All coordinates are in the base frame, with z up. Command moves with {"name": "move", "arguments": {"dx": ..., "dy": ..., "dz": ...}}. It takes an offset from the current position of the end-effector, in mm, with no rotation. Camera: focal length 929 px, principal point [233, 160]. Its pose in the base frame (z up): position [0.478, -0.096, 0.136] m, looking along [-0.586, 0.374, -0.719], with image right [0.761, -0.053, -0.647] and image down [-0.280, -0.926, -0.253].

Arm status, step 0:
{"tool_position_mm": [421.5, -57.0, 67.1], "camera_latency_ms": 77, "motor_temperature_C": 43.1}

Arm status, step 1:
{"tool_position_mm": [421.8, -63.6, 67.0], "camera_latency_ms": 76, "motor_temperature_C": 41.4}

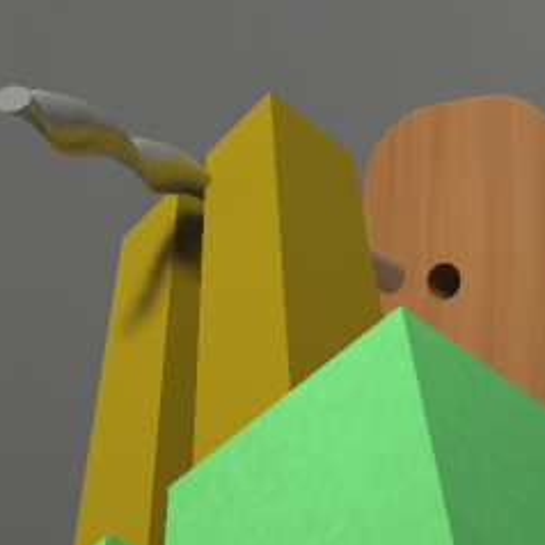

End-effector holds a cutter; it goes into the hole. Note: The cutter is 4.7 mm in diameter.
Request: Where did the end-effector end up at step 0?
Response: [421.5, -57.0, 67.1]

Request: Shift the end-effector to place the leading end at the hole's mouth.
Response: {"name": "move", "arguments": {"dx": -0.9, "dy": 2.3, "dz": -16.3}}
